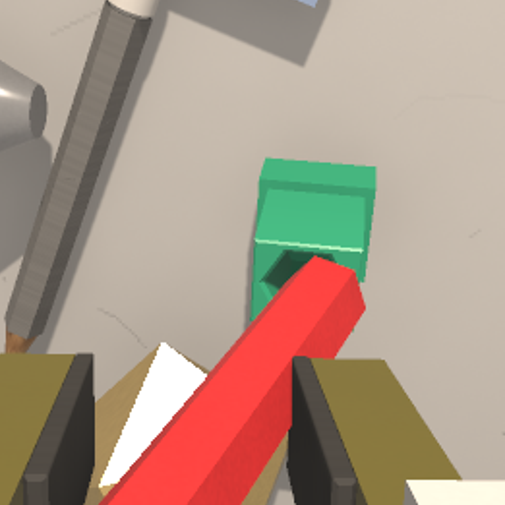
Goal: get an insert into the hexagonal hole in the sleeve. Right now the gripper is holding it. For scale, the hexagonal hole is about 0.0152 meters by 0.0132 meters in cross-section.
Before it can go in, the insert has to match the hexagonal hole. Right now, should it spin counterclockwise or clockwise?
counterclockwise
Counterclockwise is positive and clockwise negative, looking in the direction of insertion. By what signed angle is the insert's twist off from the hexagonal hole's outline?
-7.4°
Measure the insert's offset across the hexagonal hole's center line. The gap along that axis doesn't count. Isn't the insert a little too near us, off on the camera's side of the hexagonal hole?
Yes
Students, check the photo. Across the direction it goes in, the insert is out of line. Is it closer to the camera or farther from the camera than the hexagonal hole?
Closer
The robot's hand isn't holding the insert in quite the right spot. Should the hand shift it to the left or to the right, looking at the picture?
It should shift it to the left.
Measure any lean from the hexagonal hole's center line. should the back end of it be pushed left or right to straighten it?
right
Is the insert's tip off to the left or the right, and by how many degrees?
The right, 16.2°
